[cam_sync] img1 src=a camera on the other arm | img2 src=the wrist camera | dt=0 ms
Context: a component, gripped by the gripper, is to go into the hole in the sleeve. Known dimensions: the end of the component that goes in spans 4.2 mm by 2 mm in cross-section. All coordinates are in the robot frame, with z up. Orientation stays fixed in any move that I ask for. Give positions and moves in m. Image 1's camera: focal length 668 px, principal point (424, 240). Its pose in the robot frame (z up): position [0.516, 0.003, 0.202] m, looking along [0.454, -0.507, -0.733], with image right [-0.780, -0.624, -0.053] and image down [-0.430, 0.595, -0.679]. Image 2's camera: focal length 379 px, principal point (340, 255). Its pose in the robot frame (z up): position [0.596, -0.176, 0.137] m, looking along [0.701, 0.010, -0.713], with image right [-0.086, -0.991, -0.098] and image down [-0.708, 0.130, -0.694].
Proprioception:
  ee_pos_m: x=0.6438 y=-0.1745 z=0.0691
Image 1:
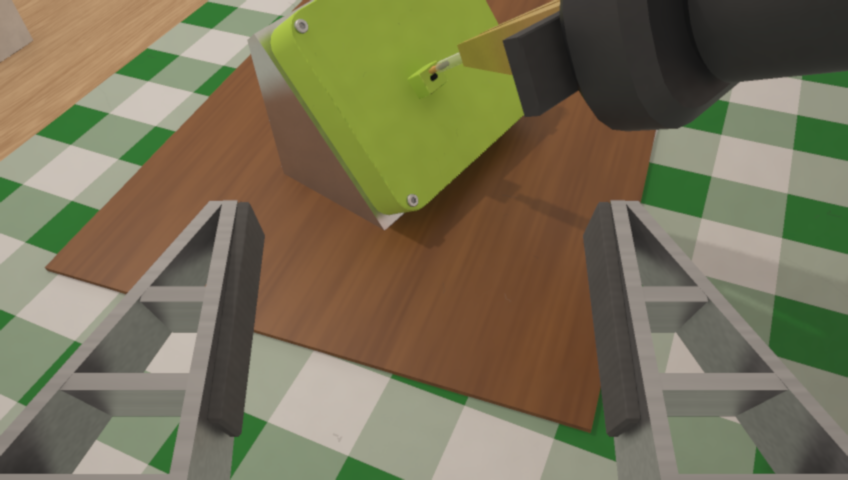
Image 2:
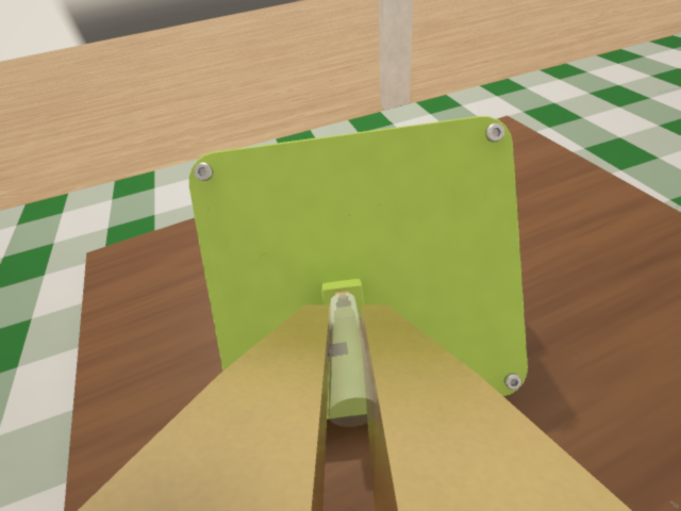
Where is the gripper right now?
x=0.6438 y=-0.1745 z=0.0691
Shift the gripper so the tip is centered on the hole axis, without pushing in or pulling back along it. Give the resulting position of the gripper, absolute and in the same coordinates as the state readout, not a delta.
x=0.6421 y=-0.1746 z=0.0669
